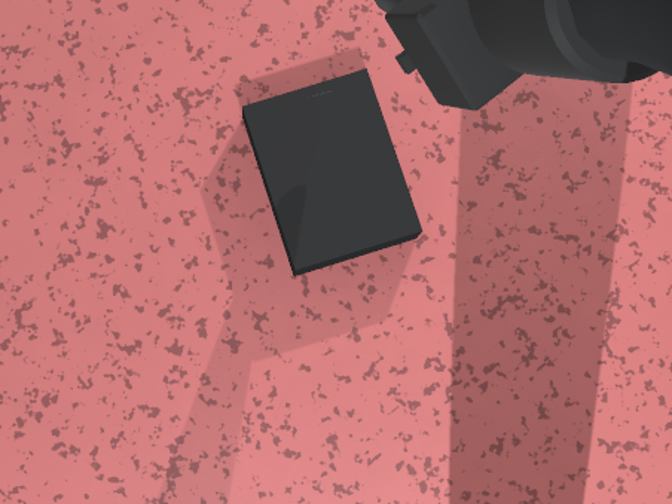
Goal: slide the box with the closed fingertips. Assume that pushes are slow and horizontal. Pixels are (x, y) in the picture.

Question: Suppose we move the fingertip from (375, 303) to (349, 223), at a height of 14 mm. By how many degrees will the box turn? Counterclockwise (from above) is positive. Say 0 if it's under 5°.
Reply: 0

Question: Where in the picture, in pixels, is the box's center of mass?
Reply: (330, 173)
